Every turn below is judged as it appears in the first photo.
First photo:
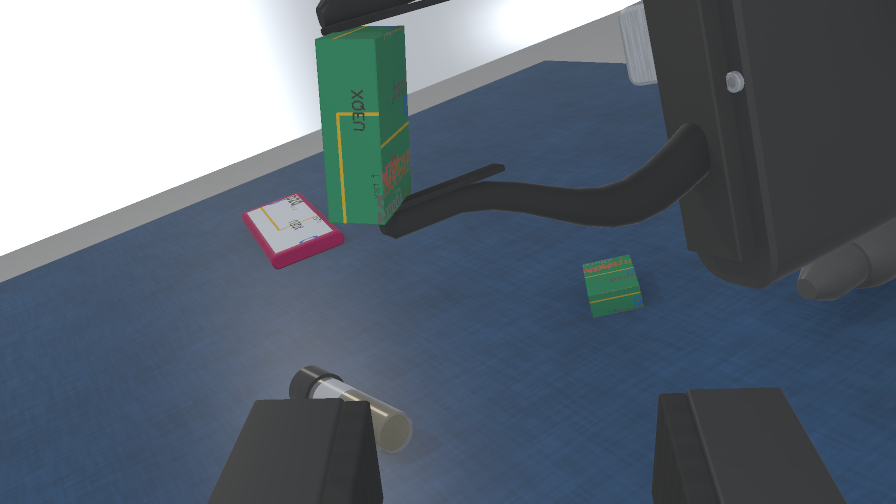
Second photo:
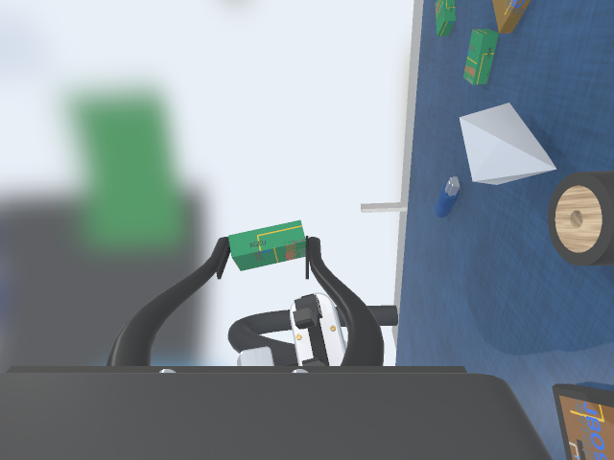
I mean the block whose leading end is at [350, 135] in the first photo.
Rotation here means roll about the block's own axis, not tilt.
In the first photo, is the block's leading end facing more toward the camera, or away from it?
Toward

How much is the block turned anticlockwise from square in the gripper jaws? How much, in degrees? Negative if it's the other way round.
-13

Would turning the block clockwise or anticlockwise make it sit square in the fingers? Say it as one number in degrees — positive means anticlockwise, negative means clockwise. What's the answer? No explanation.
13
